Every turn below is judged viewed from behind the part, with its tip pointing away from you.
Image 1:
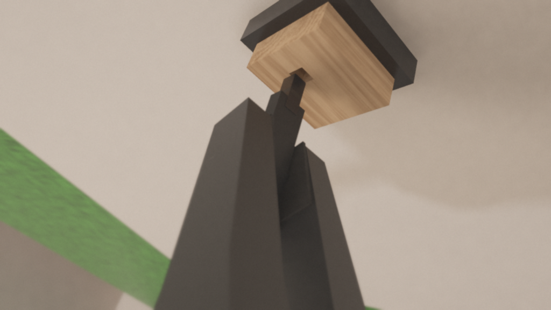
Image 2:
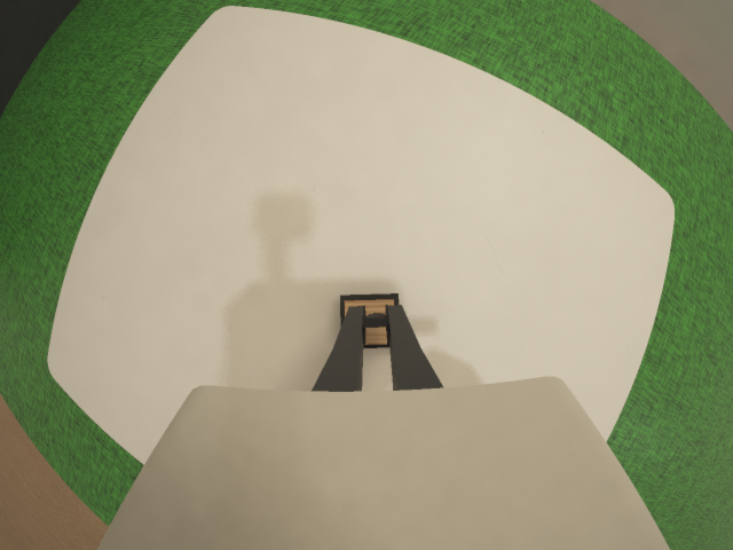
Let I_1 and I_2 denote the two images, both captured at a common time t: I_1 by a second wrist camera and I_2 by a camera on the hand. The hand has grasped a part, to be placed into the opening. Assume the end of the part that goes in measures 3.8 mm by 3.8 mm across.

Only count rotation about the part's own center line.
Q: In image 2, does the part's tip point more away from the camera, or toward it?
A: away
